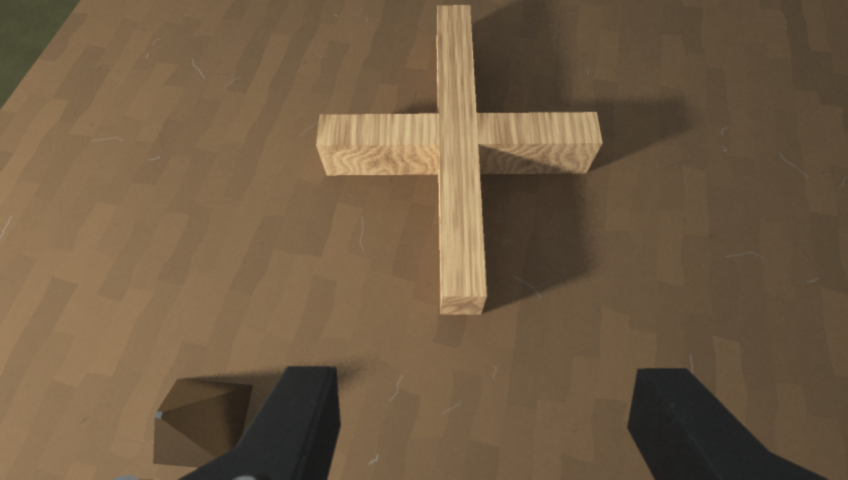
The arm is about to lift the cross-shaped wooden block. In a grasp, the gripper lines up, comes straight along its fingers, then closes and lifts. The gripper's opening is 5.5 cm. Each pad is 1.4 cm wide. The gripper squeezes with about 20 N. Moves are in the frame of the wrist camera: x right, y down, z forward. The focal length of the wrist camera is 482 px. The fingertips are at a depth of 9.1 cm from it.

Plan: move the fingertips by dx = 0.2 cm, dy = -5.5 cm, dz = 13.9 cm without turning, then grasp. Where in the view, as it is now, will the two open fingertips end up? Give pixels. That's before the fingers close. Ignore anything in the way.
(394, 187) and (510, 187)

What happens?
It's held firmly, and lifts cleanly.

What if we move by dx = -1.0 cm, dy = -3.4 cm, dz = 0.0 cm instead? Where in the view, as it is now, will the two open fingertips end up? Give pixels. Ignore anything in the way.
(284, 219) and (576, 219)

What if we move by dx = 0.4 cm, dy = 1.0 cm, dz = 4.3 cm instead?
(381, 383) and (579, 384)

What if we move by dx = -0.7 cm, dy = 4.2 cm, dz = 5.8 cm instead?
(348, 471) and (527, 472)

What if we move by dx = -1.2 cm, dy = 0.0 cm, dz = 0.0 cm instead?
(273, 396) and (564, 398)

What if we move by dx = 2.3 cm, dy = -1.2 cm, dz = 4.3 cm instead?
(448, 304) and (648, 304)
